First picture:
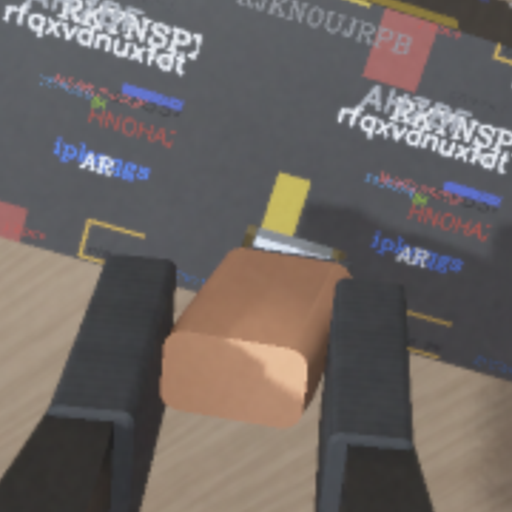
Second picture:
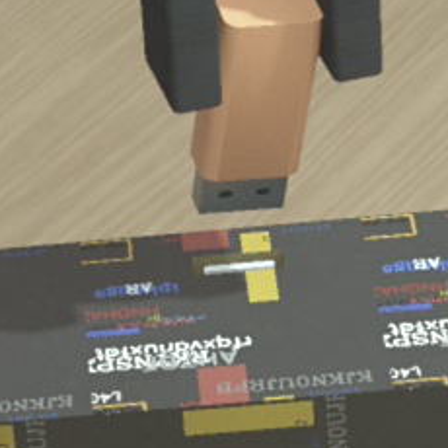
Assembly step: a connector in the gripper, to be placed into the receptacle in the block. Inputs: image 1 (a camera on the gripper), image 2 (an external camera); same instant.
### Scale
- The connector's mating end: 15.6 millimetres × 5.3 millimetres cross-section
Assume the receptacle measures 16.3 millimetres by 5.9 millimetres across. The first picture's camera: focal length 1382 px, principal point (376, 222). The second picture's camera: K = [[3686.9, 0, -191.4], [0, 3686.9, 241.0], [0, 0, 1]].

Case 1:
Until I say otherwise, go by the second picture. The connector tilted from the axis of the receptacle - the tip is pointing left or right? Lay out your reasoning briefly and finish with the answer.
Tip at (237, 202)
30 mm back along its center line: (259, 66)
If it were straight, that would be at (227, 57)
The difference has a component of 30.9 px right
At about 5.85 px/mm, that's 30.9 / 5.85 = 5.3 mm
Its rear end leans asin(5.3 / 30) = 10° that way, so its tip points left
So: left
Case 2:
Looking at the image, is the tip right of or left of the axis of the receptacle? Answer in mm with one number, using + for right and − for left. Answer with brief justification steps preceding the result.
Tip at (237, 202), receptacle at (238, 262)
Gap along the axis ≈ 16.5 mm
Pushed straight in, it lands at (242, 279)
Its miss has a component of 2.1 px right
Scale that way ≈ 5.59 px/mm
Offset = 2.1 / 5.59 = 0.4 mm
So: +0.4
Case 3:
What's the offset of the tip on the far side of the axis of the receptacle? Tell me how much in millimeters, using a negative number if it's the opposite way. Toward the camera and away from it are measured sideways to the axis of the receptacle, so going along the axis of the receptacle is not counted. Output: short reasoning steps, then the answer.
The second picture: tip at (237, 202), receptacle at (238, 262)
The first picture: tip at (297, 270), receptacle at (292, 254)
Let g be the gap along the axis, d the offset away from the second picture's camera, and s the offset to the right in the second picture
s ≈ 0.4 mm
In the second picture it looks 10.6 mm out along the axis: 0.83 g + 0.56 d = 10.6
In the first picture it looks 2.2 mm out along the axis: 0.44 g + 0.87 d - 0.21 s = 2.2
Solving: g = 16.7 mm, d = -5.8 mm
So: -5.8
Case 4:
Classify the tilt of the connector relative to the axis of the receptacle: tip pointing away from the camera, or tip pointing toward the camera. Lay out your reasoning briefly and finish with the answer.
If it were straight, the connector would be seen about 57° from end-on
It's seen about 52° from end-on
Its rear end leans 57 - 52 = 5° toward the camera, so its tip points away from the camera
So: away
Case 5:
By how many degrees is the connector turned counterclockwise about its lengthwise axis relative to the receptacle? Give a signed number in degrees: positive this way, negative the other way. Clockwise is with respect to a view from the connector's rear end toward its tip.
+11
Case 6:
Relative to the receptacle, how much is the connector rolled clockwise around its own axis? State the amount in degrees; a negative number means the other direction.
-11
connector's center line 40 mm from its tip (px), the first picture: (237, 371)
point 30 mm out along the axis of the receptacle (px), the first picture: (282, 348)
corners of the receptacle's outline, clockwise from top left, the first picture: (248, 223), (347, 252), (335, 284), (238, 256)
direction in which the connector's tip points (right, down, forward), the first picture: [0.12, -0.27, 0.96]
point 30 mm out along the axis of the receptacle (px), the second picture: (229, 121)
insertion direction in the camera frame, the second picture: [0.12, 0.83, 0.54]
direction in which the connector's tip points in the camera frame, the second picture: [-0.05, 0.77, 0.63]
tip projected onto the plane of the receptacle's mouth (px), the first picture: (302, 223)
